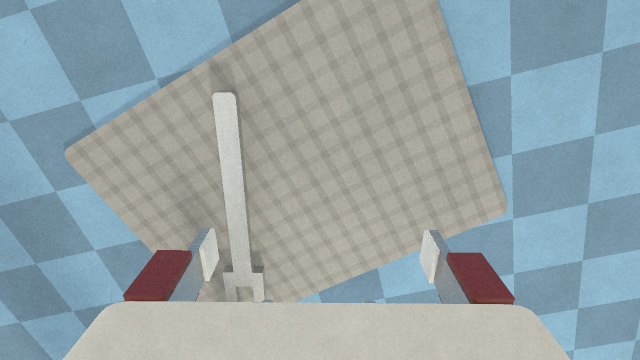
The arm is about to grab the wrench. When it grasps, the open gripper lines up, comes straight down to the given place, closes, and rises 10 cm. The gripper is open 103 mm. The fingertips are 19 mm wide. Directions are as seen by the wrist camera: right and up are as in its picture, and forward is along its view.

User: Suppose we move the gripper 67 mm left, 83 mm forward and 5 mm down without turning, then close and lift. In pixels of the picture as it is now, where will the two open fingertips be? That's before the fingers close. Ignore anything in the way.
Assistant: (164, 228) and (299, 229)

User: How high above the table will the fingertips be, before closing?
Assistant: 16 mm

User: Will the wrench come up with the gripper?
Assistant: No

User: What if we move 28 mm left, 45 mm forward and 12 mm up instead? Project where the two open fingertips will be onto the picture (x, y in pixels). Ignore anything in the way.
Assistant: (195, 210) and (355, 212)

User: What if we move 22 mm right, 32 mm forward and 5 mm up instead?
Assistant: (270, 224) and (440, 225)
